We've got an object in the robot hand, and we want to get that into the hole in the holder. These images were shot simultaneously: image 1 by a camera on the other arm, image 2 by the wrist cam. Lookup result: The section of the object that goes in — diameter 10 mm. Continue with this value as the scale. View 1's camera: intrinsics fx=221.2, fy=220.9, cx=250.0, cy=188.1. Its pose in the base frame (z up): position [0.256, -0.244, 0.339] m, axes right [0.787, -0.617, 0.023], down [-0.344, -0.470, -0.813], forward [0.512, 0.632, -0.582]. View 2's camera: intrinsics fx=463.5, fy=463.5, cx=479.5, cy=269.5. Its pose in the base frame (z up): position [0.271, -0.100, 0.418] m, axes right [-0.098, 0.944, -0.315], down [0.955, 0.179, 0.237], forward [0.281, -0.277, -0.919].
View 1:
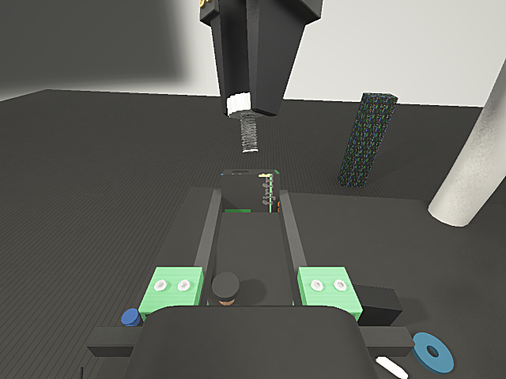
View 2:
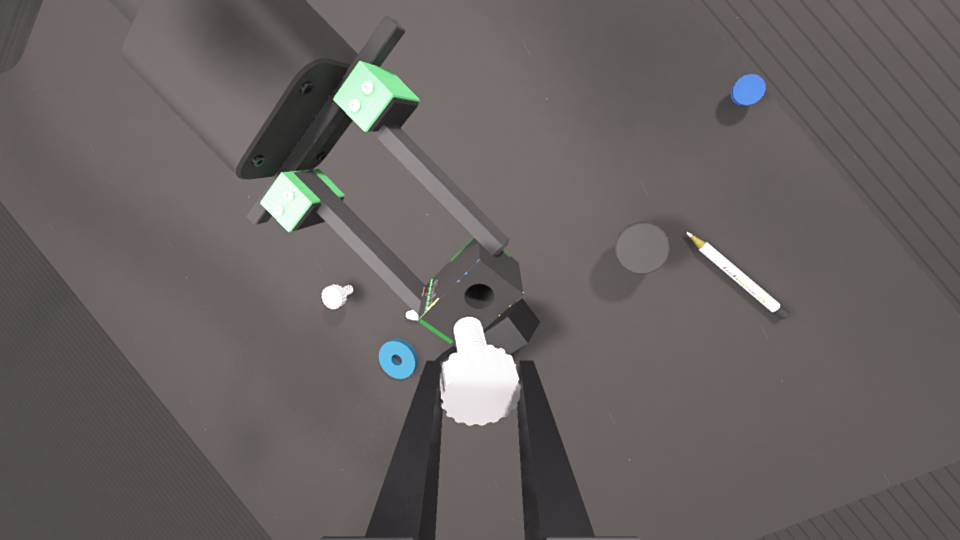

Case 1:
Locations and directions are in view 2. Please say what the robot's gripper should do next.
Tilt the object's back end 9 degrees left, pivoting on its tip. Move the object 3.8 mm right and 5.0 mm towards the camera. Then guide it straight in.
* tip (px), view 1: (250,151)
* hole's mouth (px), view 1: (240,171)
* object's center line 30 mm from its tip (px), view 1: (246,103)
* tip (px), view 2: (468,328)
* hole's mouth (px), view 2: (479,296)
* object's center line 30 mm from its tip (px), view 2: (481,391)
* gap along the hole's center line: 12.5 mm
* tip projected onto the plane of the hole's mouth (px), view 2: (468,307)
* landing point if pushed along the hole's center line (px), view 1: (250,171)
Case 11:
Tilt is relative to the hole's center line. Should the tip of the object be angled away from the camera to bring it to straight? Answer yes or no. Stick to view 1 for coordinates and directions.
yes
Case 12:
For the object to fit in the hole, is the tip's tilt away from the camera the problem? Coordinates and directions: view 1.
No
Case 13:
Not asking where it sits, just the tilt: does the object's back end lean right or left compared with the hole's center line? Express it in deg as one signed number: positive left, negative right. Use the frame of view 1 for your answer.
5
